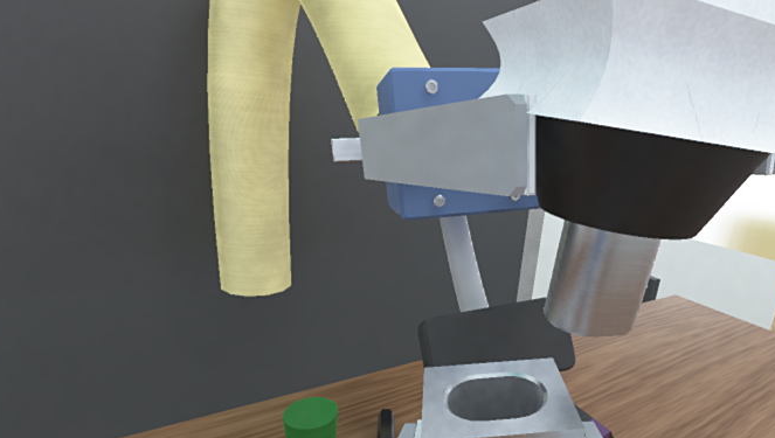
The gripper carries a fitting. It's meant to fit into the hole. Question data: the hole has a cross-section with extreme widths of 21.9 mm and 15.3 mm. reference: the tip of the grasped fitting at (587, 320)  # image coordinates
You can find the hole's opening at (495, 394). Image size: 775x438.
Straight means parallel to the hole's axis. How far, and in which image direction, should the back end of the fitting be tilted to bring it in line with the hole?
10° to the left

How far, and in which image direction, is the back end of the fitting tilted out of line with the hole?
10° to the right

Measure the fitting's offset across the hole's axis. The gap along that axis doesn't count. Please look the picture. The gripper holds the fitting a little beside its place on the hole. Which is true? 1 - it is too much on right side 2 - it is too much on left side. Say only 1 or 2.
1

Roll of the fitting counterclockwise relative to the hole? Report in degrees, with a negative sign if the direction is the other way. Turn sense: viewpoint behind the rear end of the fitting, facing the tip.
14

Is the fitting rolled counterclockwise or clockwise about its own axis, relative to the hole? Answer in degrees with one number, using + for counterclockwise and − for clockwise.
14

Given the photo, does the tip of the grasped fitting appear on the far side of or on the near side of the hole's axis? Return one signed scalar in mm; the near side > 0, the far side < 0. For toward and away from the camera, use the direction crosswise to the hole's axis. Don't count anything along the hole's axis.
-11.2

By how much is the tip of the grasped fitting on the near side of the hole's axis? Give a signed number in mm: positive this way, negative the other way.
-11.2

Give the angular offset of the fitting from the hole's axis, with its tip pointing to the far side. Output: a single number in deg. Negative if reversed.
-2

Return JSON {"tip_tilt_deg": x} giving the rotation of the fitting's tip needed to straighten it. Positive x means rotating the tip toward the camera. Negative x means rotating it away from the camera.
{"tip_tilt_deg": -2}

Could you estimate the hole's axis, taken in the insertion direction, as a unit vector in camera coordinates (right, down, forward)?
[0.03, 0.92, 0.38]

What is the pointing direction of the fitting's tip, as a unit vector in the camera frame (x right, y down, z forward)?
[-0.15, 0.92, 0.37]

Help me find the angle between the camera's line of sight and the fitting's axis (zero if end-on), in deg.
66°

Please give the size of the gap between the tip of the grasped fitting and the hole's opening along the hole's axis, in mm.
13.7 mm

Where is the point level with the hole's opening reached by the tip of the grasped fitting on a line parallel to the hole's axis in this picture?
(584, 371)

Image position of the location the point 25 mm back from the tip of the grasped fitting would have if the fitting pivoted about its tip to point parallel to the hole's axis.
(595, 213)

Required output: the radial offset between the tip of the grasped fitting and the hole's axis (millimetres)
23.1 mm
